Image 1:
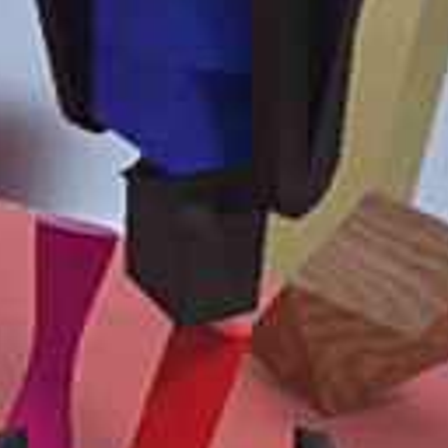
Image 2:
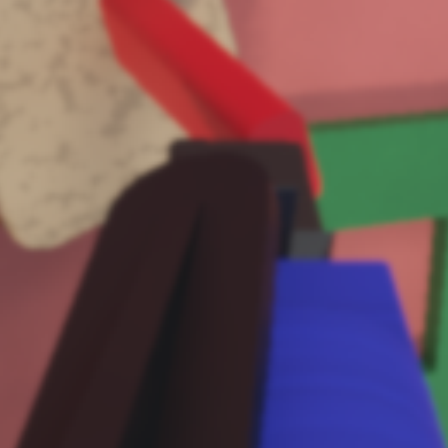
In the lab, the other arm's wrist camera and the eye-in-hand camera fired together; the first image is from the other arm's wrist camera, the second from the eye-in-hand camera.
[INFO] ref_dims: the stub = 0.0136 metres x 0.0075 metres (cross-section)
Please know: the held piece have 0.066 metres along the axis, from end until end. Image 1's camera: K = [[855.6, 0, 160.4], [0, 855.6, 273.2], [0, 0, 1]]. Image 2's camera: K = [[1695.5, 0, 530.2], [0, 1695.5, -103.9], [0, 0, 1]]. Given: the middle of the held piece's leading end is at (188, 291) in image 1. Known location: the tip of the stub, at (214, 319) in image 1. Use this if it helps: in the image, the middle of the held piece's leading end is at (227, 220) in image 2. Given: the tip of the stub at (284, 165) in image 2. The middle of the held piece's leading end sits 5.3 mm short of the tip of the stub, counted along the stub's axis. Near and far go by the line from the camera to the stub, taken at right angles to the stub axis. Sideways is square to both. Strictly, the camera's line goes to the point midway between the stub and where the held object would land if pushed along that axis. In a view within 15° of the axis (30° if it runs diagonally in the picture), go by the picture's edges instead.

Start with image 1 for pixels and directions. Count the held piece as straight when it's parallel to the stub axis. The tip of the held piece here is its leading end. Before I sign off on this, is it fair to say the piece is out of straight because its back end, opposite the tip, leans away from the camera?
No
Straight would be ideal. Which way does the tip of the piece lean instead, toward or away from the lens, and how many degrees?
Away from the lens, 16°
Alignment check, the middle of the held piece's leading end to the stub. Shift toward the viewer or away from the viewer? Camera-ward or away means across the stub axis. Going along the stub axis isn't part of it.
away
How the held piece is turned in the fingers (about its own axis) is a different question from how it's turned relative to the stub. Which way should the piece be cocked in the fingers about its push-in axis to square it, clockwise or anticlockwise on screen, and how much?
anticlockwise, 19°
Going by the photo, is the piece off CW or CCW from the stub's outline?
It's off 20° CW.
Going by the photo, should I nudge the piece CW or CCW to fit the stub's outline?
Nudge it 20° CCW.
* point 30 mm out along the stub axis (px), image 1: (272, 156)
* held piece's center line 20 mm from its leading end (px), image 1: (196, 179)
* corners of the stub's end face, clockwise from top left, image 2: (242, 132), (300, 103), (324, 197), (269, 226)
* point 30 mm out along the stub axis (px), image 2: (419, 293)
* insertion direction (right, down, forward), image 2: [-0.57, -0.31, 0.76]
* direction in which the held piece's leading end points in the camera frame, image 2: [-0.24, -0.38, 0.89]
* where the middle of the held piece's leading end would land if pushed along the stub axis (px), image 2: (207, 198)
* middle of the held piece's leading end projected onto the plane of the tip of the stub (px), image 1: (179, 320)
